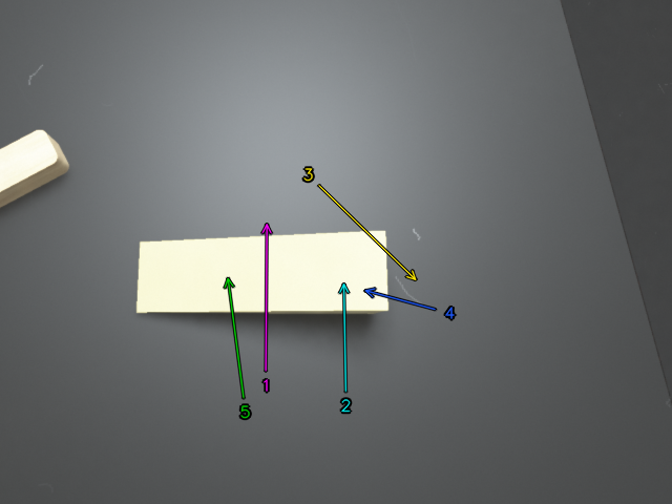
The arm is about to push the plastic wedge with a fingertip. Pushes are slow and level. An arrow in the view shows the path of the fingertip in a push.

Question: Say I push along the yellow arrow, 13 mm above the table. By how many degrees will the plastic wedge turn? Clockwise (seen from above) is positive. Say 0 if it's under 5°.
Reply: 26
